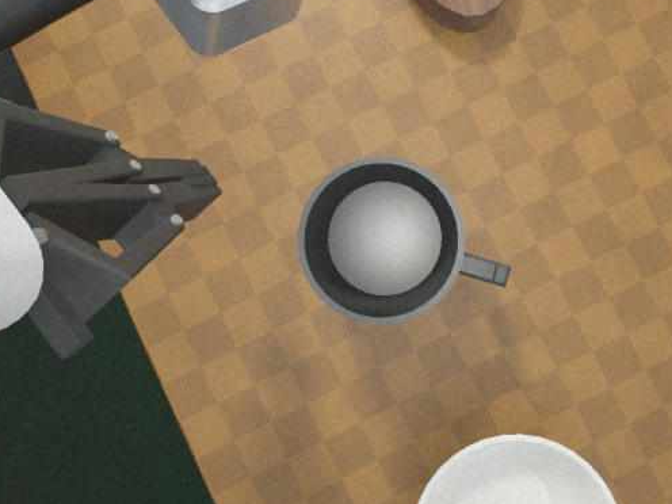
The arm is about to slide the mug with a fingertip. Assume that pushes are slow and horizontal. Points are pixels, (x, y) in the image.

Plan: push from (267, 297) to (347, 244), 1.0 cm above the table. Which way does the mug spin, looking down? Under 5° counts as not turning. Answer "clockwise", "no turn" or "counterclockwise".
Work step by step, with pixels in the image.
In the image, it goes mostly right.
The center of mass is at (392, 241).
The push's line passes above the center of mass.
Pushing right, above the center of mass, turns it clockwise.
Answer: clockwise
